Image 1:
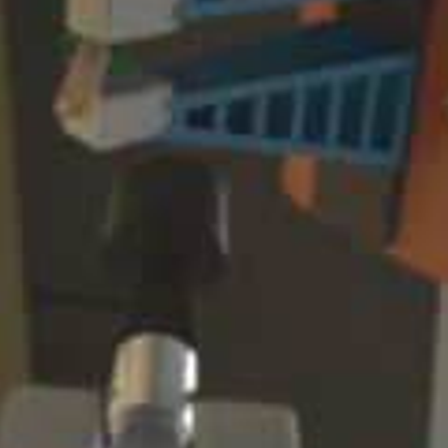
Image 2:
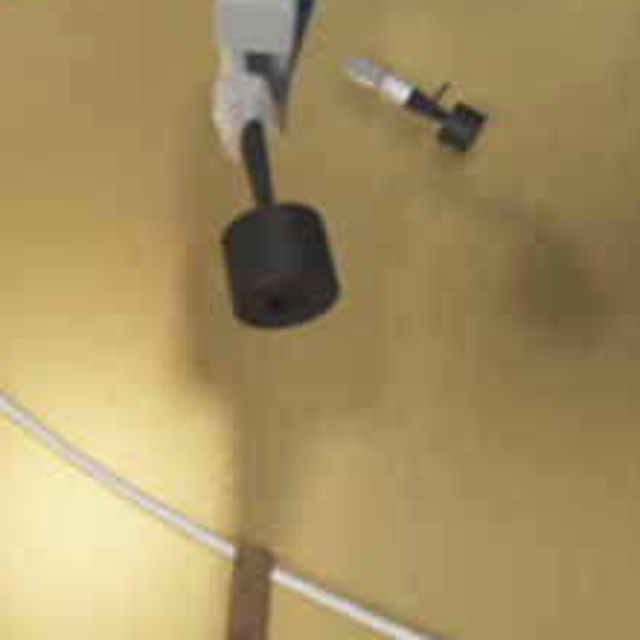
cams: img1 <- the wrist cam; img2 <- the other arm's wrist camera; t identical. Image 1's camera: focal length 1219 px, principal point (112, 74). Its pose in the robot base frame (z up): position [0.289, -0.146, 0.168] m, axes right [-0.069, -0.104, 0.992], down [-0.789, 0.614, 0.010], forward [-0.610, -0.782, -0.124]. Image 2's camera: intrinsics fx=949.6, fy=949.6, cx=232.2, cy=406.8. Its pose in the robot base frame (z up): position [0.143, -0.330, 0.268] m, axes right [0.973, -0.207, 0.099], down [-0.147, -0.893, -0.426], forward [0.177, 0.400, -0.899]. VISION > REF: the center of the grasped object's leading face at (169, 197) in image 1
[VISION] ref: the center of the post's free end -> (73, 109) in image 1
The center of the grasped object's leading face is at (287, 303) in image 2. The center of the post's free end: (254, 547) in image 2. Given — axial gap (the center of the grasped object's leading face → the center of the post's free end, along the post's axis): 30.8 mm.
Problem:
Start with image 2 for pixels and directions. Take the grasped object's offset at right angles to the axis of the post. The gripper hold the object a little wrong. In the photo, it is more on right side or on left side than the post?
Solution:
Right side

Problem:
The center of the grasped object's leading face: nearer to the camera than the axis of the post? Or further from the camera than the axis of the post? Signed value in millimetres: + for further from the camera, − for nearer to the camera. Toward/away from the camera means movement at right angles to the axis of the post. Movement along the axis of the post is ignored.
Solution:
-17

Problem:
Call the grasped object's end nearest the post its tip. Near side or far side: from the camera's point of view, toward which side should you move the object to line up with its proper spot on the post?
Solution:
Far side

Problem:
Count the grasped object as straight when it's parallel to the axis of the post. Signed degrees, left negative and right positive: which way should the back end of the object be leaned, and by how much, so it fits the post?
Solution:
+15°

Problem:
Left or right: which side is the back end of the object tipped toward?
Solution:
Left

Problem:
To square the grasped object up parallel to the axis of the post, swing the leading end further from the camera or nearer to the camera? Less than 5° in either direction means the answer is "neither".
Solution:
neither

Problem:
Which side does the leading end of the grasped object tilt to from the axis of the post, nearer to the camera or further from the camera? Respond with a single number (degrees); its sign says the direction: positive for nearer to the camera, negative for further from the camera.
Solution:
-1
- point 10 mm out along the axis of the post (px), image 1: (65, 134)
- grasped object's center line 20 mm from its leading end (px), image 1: (160, 306)
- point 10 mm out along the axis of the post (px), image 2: (260, 482)
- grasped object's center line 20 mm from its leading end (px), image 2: (262, 188)
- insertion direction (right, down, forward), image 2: [-0.10, 0.90, -0.42]
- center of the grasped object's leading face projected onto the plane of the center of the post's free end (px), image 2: (268, 511)
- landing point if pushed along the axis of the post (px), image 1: (179, 111)
